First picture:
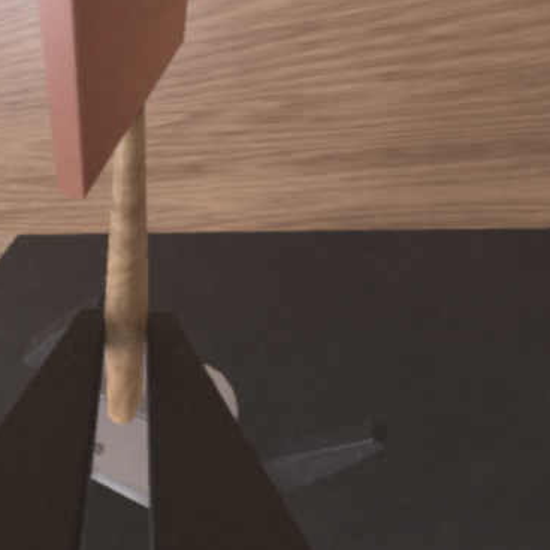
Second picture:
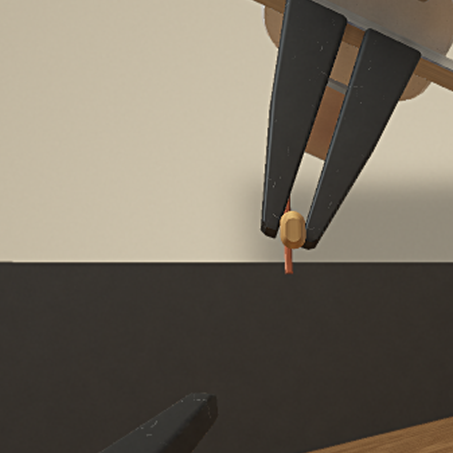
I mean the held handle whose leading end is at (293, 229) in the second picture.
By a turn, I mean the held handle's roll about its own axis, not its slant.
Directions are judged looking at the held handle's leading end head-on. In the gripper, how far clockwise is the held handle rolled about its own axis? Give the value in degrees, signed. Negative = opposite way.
-19
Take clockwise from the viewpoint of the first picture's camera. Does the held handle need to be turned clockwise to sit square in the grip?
no
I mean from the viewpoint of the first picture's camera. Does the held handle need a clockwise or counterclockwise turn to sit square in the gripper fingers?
counterclockwise
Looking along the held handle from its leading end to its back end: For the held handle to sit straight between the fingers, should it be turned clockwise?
yes
